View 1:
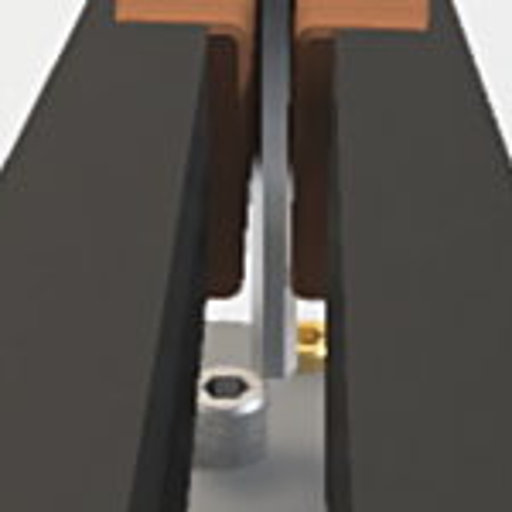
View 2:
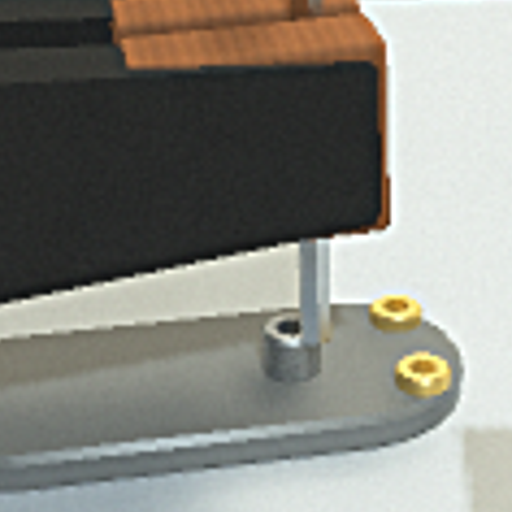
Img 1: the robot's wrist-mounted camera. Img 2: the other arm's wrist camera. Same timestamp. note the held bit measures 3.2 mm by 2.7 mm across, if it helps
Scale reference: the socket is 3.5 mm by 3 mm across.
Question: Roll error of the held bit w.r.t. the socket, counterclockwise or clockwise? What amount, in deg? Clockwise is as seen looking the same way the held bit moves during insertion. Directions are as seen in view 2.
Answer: Unclear from this view: probably between 8° clockwise and 23° counterclockwise. A closer look or another angle would help.

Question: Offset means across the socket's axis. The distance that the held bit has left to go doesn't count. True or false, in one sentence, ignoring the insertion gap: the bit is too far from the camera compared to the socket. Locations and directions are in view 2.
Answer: False, it is not too far from the camera.

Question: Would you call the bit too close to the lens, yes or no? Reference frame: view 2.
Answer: Yes

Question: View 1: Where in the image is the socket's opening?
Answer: (225, 386)

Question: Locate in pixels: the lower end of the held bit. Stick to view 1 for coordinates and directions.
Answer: (273, 370)

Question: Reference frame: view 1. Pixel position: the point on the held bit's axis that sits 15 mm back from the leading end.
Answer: (275, 177)

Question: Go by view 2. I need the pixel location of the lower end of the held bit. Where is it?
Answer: (316, 339)

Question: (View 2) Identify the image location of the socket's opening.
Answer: (290, 326)

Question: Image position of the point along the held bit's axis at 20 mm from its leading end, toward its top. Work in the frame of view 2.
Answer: (310, 148)

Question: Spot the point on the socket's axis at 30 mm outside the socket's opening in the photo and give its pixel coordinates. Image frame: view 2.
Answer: (280, 32)

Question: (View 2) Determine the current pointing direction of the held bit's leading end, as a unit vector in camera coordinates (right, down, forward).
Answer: [0.01, 0.82, 0.58]

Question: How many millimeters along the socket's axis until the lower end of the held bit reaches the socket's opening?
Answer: 0.2 mm

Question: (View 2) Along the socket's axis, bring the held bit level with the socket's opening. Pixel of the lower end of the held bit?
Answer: (316, 340)

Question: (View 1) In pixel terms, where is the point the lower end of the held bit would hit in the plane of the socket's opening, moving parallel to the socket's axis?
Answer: (273, 372)

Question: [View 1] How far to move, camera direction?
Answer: 1.9 mm toward the camera.

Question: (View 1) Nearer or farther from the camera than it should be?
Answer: farther
